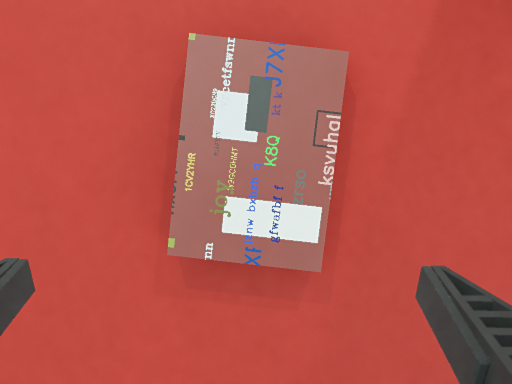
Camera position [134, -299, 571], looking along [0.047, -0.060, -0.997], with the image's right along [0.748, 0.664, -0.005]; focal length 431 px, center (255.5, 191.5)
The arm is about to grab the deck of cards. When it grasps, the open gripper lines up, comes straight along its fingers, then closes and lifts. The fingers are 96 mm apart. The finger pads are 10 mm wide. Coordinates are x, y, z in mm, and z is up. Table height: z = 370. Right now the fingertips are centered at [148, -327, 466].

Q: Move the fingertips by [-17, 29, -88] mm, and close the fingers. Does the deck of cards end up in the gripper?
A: Yes

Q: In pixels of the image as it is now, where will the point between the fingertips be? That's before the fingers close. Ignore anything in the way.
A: [254, 151]

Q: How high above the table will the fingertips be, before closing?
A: 8 mm

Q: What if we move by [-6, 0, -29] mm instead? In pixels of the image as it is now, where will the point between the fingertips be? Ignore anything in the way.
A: [217, 239]

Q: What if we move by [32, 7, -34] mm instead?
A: [318, 298]

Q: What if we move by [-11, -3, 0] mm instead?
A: [184, 258]

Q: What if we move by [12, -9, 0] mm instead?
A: [235, 335]

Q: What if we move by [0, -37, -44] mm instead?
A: [166, 319]
